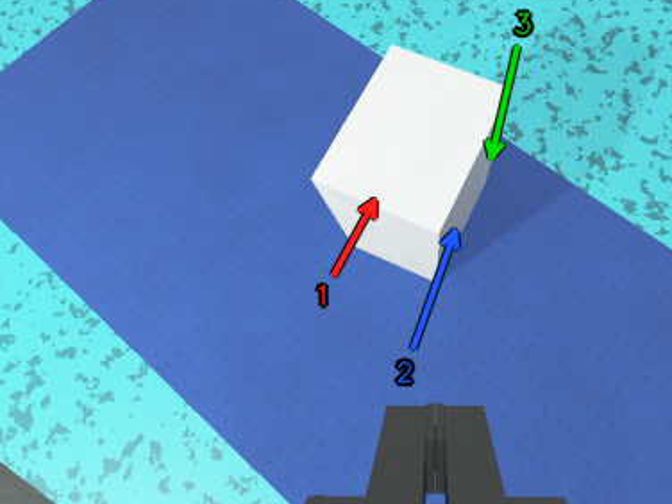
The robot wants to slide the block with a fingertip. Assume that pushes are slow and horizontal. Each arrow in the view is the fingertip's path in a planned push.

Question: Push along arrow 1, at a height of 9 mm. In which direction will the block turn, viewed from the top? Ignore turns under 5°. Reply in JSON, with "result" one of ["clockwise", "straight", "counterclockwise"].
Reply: {"result": "clockwise"}
